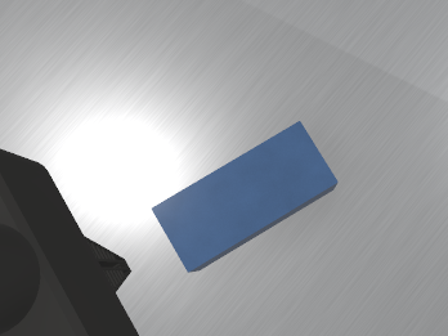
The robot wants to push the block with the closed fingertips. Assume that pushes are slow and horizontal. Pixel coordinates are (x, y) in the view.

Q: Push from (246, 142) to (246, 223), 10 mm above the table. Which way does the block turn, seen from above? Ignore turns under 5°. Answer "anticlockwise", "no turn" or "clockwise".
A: no turn
